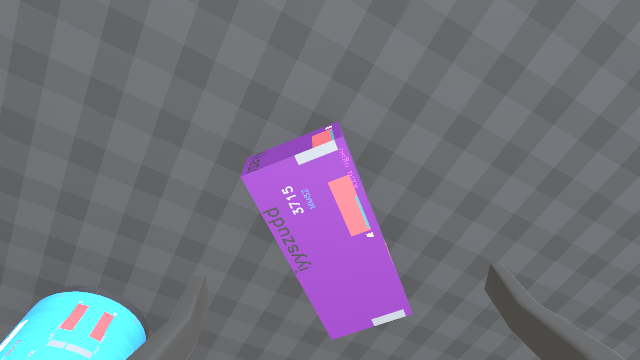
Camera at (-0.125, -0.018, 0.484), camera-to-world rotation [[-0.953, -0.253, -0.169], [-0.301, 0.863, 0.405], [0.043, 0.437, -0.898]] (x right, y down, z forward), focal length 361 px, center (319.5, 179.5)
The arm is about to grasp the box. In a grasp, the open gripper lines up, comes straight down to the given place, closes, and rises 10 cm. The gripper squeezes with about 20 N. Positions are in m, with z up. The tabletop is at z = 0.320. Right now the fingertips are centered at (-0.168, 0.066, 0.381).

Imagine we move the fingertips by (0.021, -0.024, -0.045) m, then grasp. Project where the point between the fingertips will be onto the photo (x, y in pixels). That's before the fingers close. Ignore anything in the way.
(312, 163)

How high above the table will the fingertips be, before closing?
0.015 m

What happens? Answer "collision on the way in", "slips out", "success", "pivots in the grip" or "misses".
success

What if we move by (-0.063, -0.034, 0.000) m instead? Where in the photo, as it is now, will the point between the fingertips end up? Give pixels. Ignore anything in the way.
(543, 247)

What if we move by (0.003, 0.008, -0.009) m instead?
(333, 282)
